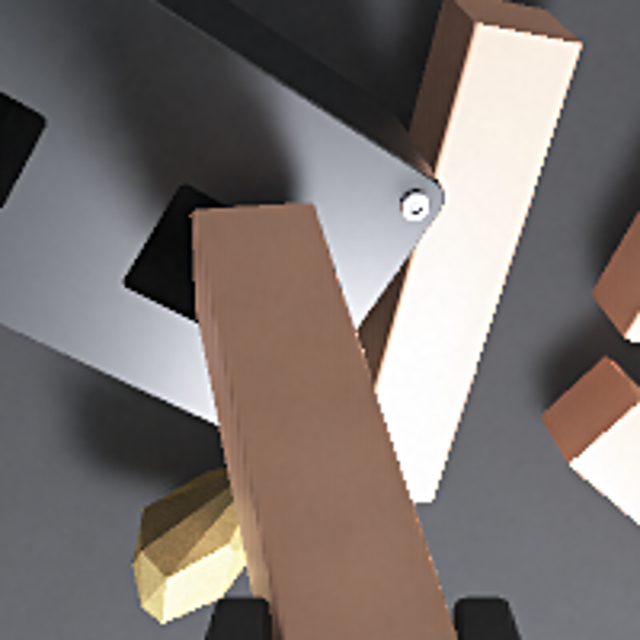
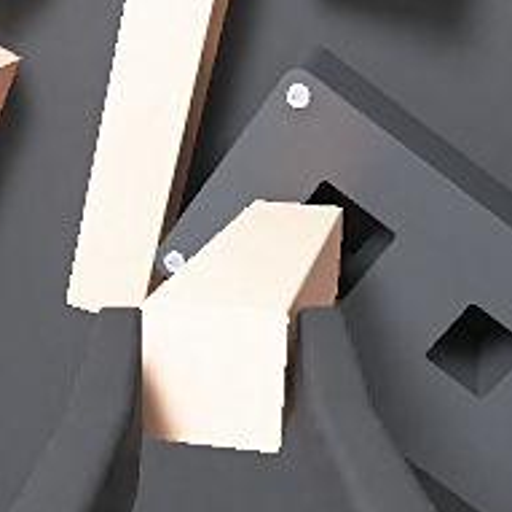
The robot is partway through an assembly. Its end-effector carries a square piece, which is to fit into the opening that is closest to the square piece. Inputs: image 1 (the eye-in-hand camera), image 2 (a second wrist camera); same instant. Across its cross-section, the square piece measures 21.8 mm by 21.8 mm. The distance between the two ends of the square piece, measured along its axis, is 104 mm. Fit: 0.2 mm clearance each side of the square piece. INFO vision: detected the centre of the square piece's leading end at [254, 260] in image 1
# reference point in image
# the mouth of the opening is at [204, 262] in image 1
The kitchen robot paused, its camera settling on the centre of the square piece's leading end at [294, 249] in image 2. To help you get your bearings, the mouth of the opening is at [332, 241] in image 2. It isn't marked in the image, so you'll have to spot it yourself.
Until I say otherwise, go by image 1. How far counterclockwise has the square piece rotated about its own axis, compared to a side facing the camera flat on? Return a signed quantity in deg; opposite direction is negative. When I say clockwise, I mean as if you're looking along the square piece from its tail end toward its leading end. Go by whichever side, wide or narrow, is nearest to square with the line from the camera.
-12
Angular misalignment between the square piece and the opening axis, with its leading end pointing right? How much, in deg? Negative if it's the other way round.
2
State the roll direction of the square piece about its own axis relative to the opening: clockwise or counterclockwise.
Counterclockwise
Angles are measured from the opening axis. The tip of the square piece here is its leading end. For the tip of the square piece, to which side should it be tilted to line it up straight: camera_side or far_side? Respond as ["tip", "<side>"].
["tip", "far_side"]
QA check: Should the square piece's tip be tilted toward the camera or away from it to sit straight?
The tip should be tilted 7° away from the camera.
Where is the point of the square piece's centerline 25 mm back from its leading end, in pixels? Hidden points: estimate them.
[275, 344]
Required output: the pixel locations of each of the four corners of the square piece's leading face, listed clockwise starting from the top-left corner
[190, 210], [315, 202], [312, 306], [196, 315]
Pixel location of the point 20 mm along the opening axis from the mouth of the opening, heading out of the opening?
[219, 314]
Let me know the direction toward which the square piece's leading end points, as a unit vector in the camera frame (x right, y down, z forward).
[-0.19, -0.73, 0.65]
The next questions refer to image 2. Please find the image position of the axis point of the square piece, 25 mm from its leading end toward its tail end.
[281, 269]
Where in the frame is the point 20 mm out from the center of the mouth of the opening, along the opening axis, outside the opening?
[323, 268]
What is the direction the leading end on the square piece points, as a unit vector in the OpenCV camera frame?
[0.19, -0.24, 0.95]
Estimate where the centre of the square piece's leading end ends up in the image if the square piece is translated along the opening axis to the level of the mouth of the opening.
[296, 244]
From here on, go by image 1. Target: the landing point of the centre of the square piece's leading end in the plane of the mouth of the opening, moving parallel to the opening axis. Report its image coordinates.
[251, 251]
